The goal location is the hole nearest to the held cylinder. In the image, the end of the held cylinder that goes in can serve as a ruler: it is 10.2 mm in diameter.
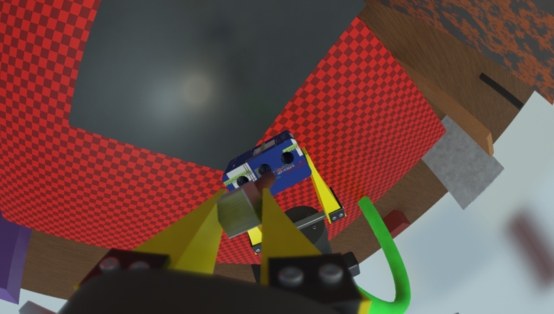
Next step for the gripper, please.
Swing the held cylinder's tail end 11 degrees to the right and 9 degrees away from the viewer, pivoting on its tip. Move the held cylinder 3 mm to the left and 2 mm toward the viewer. Then slide it straight in.
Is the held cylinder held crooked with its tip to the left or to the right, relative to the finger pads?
Right
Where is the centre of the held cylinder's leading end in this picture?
x=269, y=178
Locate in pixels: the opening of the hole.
x=264, y=170
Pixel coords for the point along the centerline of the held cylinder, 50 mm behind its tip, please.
x=253, y=194
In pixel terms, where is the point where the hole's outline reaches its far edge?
x=265, y=176
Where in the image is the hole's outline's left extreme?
x=258, y=170
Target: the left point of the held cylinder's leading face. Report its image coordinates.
x=262, y=178
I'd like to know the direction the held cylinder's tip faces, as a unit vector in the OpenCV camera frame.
[0.14, -0.10, 0.99]
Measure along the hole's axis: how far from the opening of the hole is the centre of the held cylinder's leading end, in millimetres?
Unclear from this far: about 0 to 19 mm. A closer look would help.
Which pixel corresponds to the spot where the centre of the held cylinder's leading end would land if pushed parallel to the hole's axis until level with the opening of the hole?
x=269, y=172
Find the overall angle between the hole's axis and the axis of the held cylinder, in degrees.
14 degrees
